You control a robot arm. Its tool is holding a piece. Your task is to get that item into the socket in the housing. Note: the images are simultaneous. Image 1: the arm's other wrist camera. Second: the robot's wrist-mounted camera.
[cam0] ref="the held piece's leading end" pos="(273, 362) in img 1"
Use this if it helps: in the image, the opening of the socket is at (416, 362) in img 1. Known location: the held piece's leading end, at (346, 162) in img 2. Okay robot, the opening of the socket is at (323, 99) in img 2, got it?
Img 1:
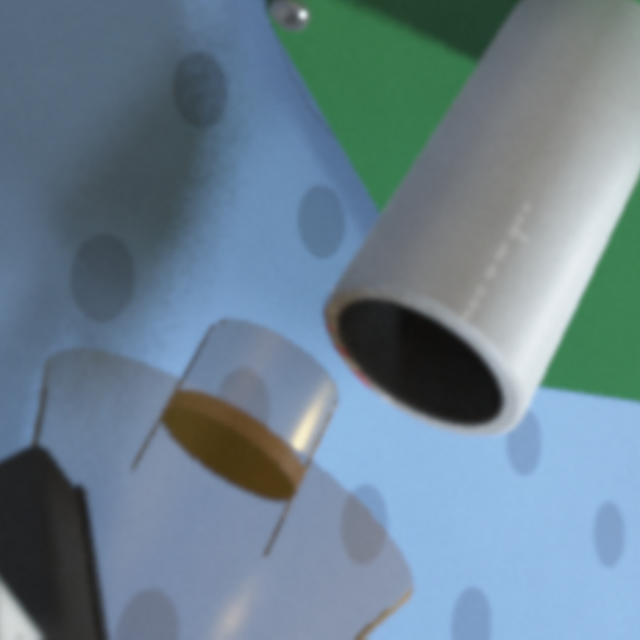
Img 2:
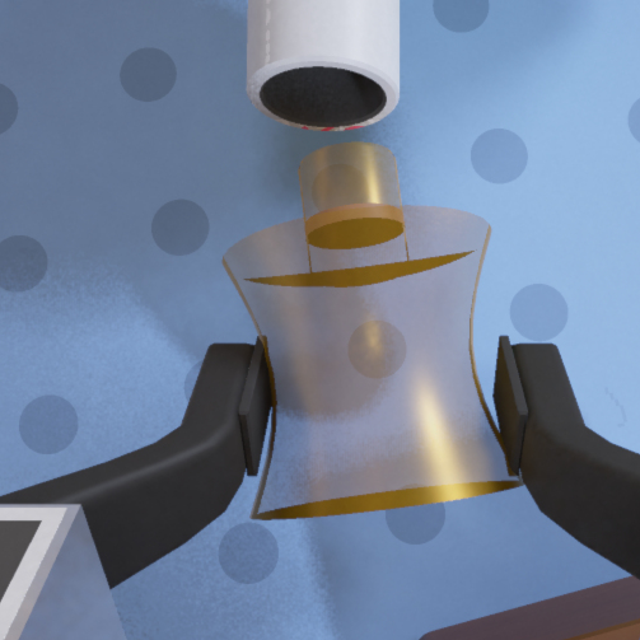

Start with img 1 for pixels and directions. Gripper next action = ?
Tilt the piece's tail end 5° left and 5° to the near side, pivoting on its tip. Shift the piece 10.0 mm right and 12.7 mm to the near side. Then slide it straight in.
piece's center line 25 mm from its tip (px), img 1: (147, 609)
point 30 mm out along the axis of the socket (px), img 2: (321, 361)
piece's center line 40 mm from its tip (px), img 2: (383, 457)
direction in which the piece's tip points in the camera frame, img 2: [-0.12, -0.99, 0.09]
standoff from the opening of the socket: 0.9 mm
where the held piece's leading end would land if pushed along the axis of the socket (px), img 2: (346, 156)
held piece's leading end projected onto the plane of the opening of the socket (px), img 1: (277, 355)
